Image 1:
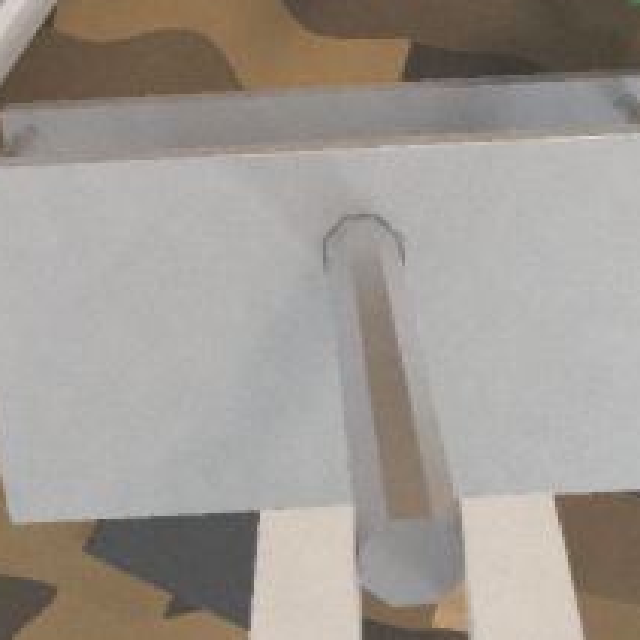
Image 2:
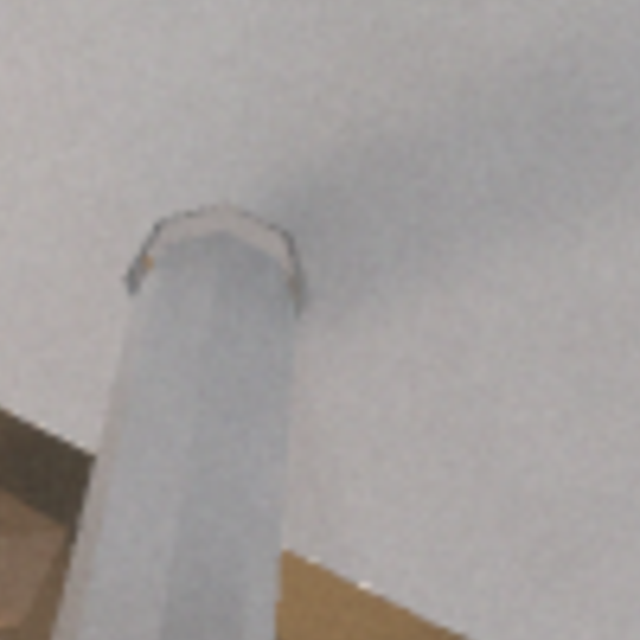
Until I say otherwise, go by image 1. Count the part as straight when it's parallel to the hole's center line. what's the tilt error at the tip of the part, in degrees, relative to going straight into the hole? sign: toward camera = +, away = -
+4°
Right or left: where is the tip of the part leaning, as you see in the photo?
left
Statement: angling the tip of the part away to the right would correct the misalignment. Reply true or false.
true
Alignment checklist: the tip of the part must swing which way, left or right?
right
